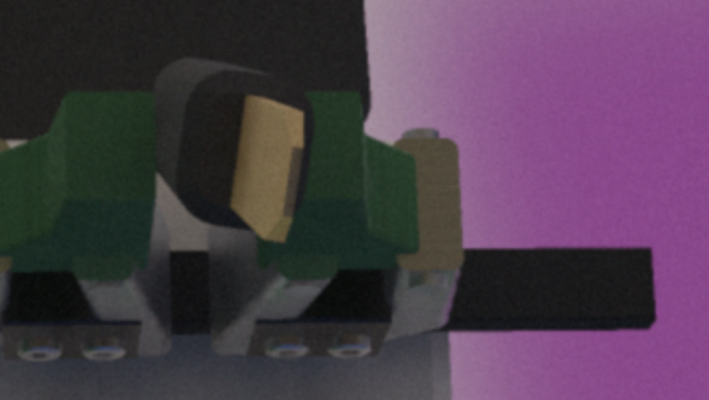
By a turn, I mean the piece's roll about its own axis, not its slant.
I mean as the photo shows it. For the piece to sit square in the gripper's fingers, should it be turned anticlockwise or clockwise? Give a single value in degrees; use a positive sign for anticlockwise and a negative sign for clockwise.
8
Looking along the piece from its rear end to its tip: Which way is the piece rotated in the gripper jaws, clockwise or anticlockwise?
Anticlockwise
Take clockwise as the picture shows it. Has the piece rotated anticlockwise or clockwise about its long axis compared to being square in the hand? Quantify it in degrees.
Clockwise, 8°
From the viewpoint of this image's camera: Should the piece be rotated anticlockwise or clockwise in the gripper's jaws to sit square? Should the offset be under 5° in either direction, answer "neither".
Anticlockwise
